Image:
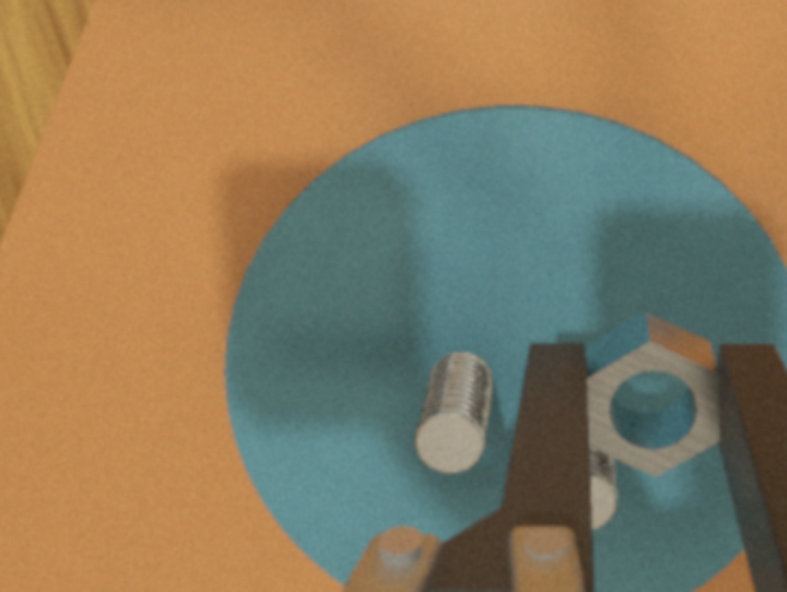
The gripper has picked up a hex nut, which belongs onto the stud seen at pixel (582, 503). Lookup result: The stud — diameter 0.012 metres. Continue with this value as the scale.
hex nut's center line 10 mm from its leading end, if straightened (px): (653, 409)
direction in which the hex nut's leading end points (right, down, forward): [0.02, -0.26, 0.97]
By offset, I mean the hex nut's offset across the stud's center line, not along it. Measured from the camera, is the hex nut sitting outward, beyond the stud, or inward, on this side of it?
Inward
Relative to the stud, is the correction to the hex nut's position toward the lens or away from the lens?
Away from the lens
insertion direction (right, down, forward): [0.02, -0.26, 0.97]
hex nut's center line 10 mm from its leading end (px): (653, 409)
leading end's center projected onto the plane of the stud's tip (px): (643, 347)
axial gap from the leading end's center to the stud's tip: 9.7 mm
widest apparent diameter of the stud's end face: 67 px
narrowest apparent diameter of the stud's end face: 58 px
